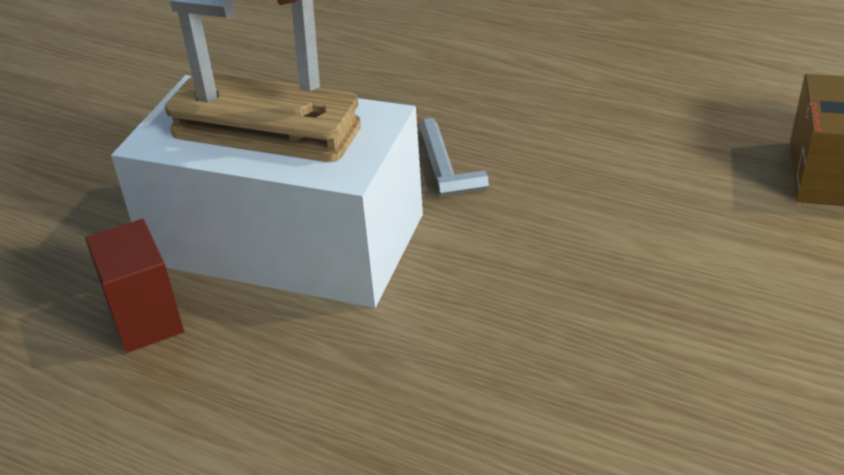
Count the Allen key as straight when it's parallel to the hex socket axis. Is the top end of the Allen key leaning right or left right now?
Right

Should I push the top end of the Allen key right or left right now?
Left

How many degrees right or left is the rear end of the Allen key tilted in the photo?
3° right.
